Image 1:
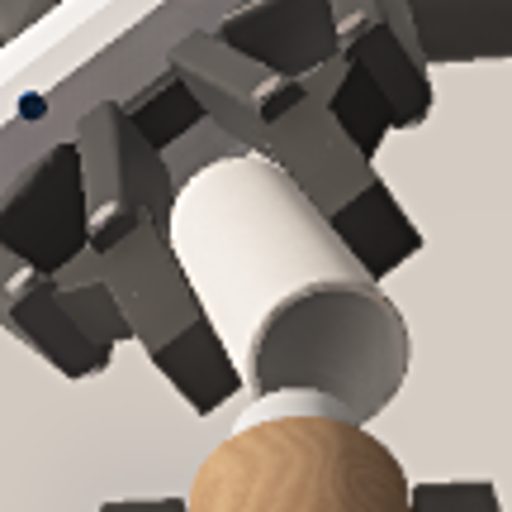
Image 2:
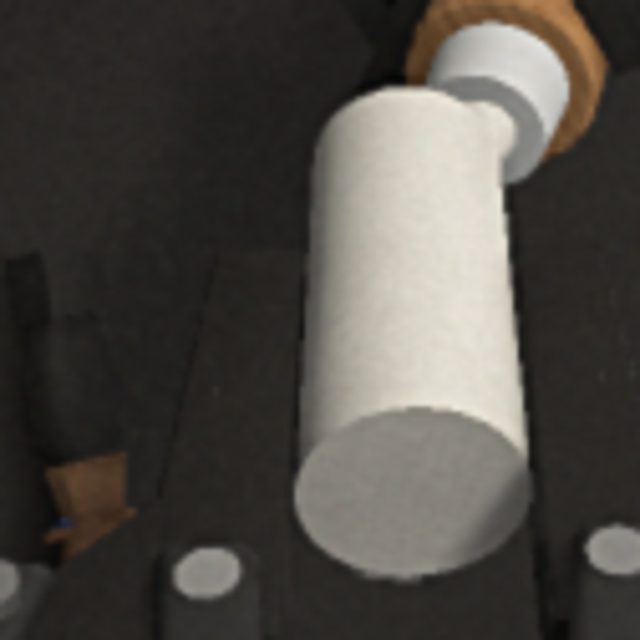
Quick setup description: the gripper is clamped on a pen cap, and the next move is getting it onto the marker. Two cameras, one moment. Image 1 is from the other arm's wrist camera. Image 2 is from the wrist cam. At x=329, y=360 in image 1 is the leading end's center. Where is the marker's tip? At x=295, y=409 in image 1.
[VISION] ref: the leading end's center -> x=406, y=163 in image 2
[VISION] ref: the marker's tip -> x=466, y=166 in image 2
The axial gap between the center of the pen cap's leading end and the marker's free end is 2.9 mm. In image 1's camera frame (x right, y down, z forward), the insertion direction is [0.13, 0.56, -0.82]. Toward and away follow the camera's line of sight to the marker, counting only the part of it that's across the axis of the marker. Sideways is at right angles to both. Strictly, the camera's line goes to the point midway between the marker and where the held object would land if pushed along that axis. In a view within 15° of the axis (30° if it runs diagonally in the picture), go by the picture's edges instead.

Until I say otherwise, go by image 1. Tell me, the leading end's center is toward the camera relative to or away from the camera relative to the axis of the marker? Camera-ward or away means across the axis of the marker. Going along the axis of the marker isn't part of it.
Toward
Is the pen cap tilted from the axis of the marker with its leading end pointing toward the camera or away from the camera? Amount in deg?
Toward, 8°
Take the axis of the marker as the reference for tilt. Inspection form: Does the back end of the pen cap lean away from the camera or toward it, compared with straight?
The back end leans 8° away from the camera.
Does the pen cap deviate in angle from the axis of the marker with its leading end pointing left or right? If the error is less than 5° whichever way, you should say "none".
Right
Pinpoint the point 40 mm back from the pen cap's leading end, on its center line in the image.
x=251, y=241
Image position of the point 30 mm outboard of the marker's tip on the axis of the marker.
x=288, y=273
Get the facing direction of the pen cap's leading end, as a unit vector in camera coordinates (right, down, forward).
[0.35, 0.41, -0.84]
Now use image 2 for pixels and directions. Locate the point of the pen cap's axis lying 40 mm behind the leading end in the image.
x=413, y=437
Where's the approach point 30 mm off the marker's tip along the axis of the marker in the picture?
x=392, y=350
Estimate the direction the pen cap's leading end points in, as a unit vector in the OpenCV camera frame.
[-0.11, -0.55, 0.83]
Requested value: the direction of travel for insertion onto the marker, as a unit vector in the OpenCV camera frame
[0.15, -0.53, 0.83]
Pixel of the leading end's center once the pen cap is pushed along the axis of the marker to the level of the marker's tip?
x=413, y=148
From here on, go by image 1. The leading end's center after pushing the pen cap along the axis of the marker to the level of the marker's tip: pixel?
x=330, y=375
